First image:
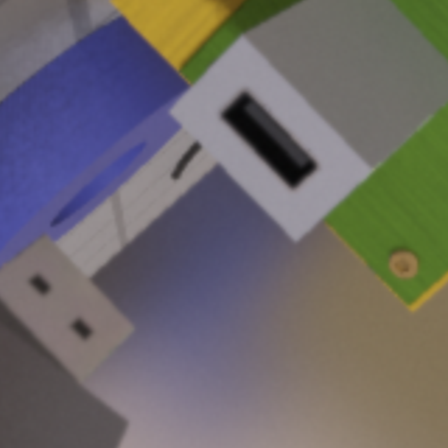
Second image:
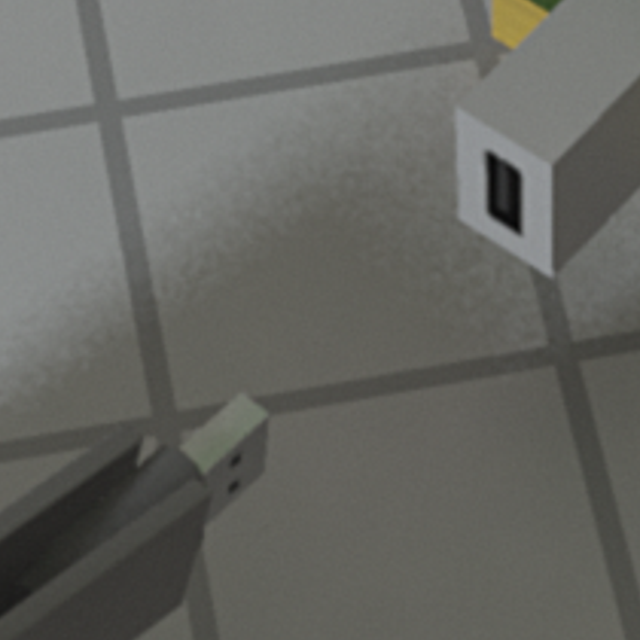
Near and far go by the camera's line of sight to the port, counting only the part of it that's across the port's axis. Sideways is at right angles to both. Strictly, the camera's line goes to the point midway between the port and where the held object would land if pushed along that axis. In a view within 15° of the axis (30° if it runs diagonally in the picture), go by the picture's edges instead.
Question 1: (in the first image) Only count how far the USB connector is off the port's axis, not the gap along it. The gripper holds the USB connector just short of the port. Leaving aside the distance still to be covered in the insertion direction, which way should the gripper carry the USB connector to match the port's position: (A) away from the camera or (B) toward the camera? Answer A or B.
A
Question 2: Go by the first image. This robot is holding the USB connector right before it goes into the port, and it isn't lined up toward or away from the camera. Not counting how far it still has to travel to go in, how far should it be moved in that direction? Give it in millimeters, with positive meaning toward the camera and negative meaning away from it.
-1 mm
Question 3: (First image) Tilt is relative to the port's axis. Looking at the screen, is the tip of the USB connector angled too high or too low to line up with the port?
Too high
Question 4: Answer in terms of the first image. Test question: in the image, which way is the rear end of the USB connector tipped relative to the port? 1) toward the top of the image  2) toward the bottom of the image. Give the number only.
2
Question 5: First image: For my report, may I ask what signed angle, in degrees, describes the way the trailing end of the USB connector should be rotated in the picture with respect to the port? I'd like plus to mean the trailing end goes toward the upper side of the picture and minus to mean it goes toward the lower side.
+3.0°
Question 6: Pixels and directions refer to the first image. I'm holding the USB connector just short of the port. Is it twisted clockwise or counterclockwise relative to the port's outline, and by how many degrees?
Clockwise, 4.6 degrees.
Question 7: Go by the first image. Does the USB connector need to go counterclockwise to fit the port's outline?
Yes
